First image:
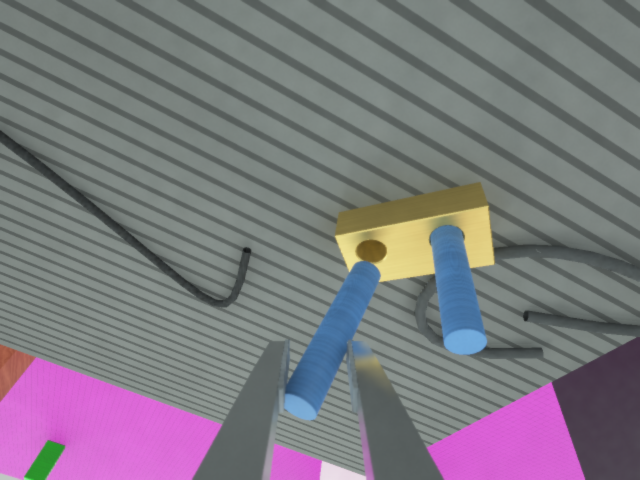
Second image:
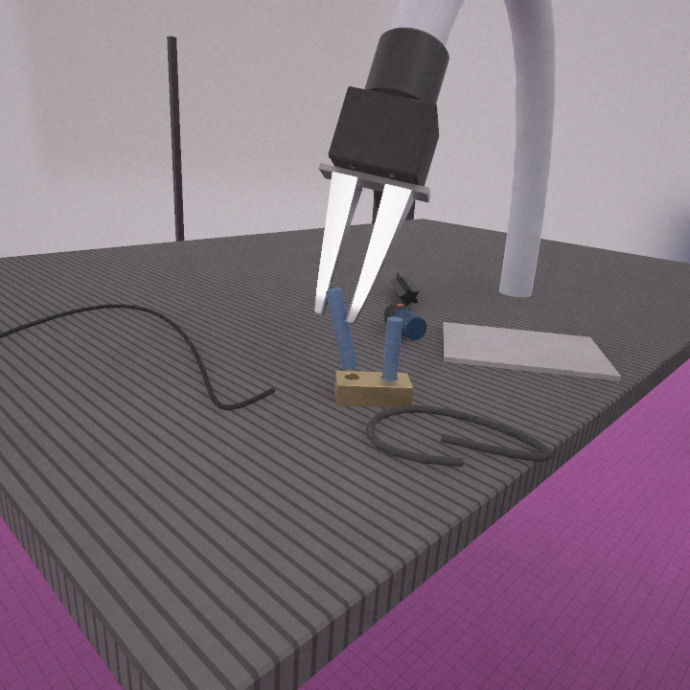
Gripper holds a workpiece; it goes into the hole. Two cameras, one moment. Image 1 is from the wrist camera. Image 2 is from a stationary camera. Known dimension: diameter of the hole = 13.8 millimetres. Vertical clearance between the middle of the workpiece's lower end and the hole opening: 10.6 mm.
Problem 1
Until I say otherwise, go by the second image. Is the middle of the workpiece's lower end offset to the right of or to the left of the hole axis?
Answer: left
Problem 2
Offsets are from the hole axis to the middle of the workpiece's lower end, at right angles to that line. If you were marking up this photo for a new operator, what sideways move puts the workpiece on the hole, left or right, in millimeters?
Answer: Right, 2 mm
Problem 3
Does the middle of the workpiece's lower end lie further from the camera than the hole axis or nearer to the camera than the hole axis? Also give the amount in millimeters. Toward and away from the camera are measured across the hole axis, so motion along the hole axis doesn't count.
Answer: nearer, 3 mm
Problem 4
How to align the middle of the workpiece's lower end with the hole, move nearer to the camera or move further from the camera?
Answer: further
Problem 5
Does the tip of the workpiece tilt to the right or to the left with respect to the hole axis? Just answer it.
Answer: right
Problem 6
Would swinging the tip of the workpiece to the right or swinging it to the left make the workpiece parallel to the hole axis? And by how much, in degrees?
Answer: left, 16 deg
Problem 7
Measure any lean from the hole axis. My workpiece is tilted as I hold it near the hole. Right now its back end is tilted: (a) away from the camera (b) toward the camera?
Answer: a
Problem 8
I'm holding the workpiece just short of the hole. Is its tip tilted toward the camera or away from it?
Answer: Toward the camera.
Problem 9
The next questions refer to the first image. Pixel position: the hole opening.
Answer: (371, 252)
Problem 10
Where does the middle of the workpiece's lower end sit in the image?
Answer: (366, 272)
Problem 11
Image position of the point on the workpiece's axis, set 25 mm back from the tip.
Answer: (345, 312)
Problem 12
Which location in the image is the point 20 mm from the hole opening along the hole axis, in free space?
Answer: (369, 283)
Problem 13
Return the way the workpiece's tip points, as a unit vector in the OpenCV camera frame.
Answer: [0.41, -0.58, 0.70]
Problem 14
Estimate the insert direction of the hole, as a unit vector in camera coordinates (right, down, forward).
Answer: [0.14, -0.64, 0.76]
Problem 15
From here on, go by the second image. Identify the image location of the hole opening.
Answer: (352, 376)
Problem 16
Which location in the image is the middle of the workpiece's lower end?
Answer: (350, 366)
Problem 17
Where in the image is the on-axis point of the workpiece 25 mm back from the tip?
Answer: (343, 338)
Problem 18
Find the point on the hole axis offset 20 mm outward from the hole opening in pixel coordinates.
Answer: (353, 355)
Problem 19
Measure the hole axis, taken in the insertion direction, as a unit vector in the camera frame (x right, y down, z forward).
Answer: [-0.06, 0.94, 0.34]
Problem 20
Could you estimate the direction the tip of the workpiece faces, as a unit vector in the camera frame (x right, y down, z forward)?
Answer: [0.21, 0.94, 0.26]
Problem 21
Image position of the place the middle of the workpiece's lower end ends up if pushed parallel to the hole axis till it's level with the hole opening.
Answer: (349, 377)
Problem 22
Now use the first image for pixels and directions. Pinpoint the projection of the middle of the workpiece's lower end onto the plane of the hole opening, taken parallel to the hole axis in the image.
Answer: (367, 256)
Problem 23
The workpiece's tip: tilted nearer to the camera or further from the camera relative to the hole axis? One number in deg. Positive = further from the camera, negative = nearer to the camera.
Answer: 1
